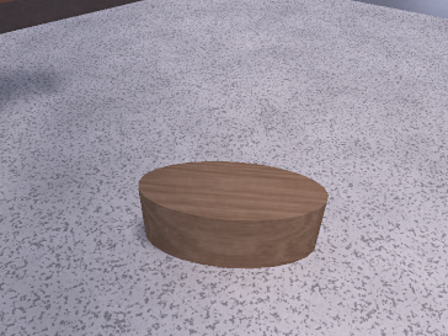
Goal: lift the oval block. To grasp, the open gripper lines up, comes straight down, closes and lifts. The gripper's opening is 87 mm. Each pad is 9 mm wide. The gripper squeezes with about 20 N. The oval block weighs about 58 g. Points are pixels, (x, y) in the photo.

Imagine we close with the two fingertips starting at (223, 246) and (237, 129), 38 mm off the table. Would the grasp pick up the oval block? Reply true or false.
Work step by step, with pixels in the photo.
Way in: clear.
Between the pads: nothing. They close 6 mm short of it.
Answer: false
